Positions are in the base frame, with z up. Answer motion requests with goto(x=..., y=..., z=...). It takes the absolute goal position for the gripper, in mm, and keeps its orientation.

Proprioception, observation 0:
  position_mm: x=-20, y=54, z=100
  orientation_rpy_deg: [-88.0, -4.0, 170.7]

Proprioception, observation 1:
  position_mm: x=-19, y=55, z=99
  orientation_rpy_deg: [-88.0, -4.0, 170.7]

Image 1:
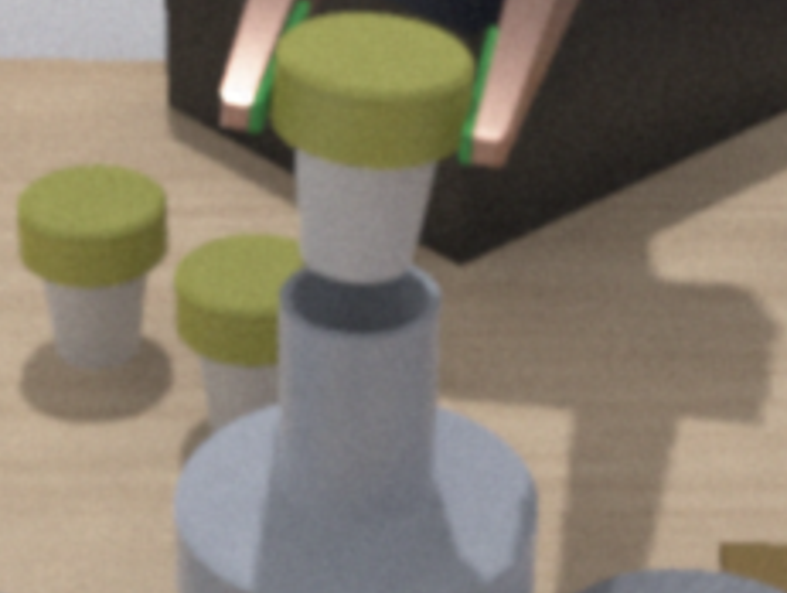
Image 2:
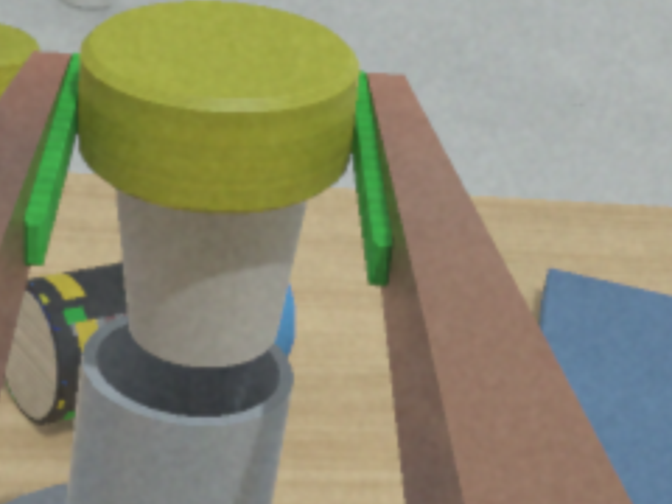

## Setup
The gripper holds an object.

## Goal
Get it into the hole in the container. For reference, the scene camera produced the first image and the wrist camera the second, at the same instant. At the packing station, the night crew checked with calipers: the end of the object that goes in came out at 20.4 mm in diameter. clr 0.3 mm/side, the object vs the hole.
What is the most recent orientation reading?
[-88.0, -4.0, 170.7]
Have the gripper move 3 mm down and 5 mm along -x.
goto(x=-24, y=55, z=96)
